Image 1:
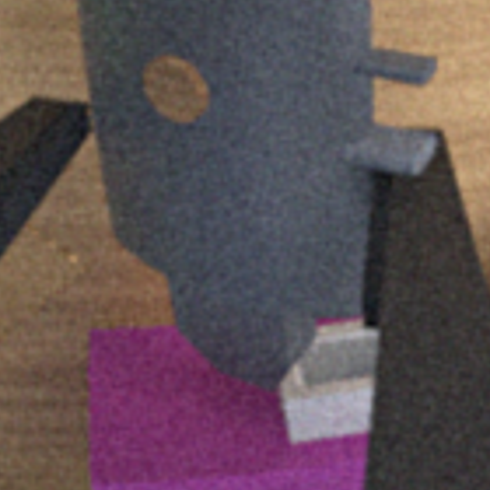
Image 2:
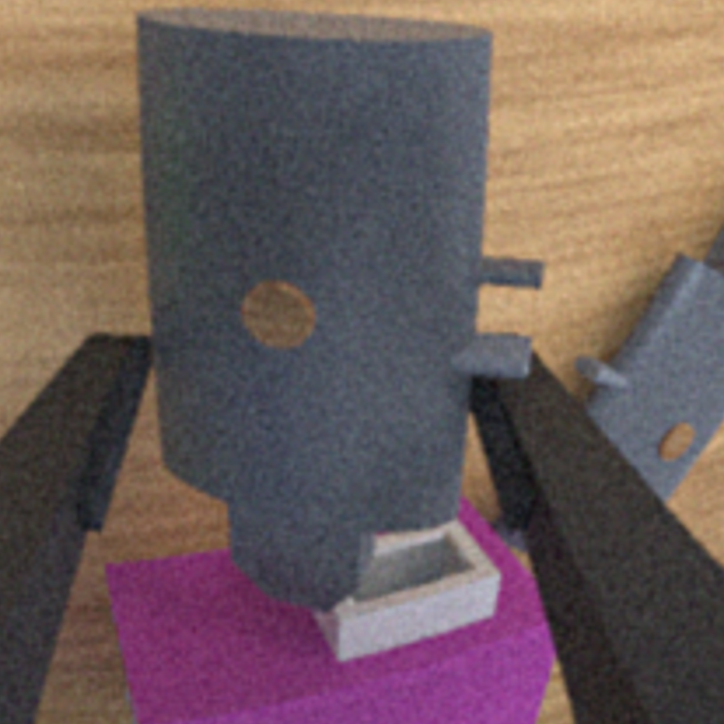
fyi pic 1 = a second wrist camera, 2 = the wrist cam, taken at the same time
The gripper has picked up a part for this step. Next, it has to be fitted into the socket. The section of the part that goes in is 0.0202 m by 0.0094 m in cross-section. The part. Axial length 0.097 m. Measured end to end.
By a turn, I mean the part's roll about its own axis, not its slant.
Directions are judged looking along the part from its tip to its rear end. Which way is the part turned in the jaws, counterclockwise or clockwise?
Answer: counterclockwise
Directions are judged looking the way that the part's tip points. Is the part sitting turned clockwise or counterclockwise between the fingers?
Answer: clockwise
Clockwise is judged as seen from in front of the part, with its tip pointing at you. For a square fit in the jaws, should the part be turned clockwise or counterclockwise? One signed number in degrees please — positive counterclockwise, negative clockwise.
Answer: -19.8
